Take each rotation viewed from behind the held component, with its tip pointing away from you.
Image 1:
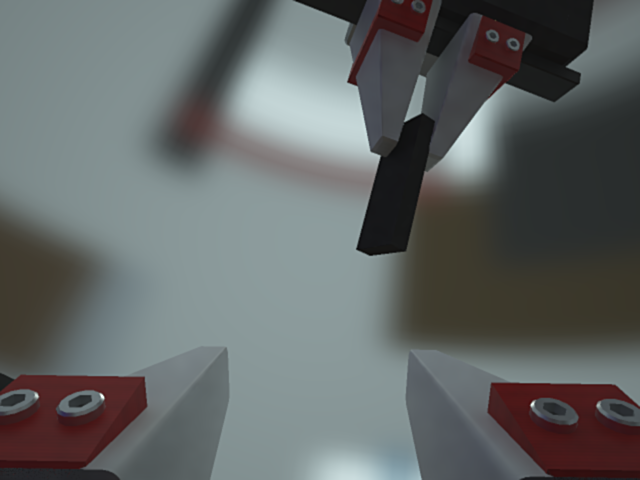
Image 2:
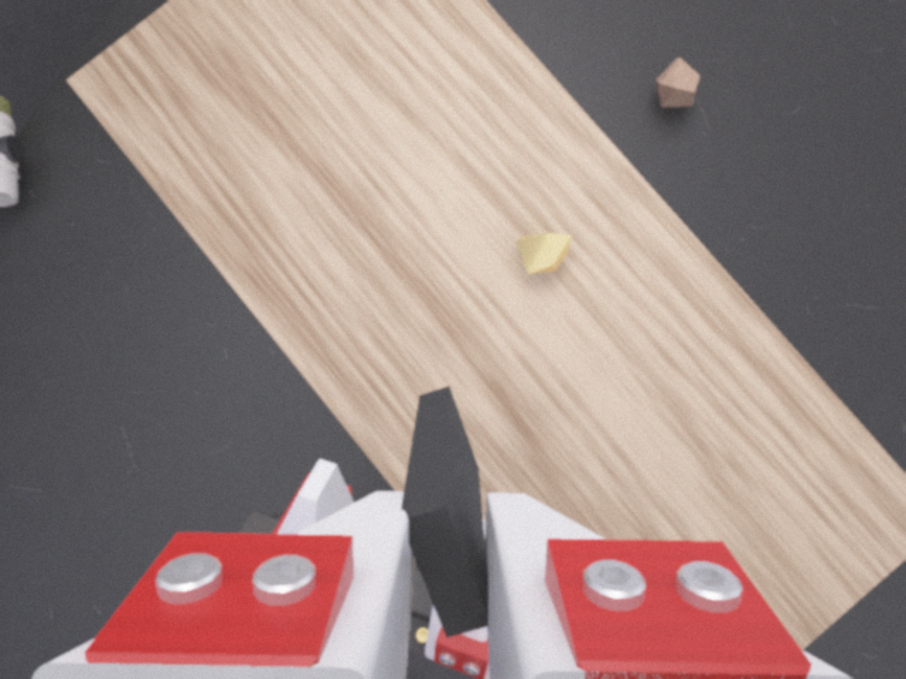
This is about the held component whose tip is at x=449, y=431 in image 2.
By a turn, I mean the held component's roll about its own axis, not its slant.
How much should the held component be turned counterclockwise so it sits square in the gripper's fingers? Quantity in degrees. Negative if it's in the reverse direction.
-20

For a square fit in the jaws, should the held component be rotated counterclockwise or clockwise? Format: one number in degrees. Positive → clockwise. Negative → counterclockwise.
+20

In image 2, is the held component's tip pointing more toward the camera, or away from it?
Away
